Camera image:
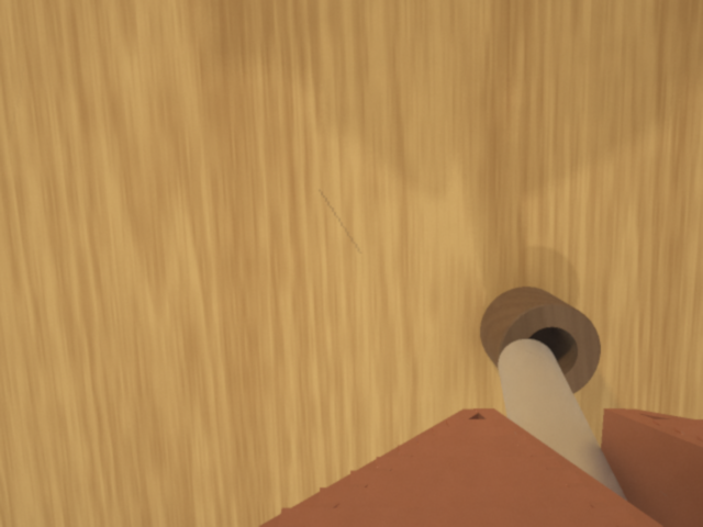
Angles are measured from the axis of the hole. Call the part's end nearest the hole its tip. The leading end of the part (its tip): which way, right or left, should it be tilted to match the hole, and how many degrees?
Left, 11°
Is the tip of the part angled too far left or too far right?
Too far right
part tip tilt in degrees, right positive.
11
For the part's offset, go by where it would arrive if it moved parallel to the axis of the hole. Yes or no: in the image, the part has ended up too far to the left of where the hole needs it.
Yes
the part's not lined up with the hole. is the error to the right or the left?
to the left
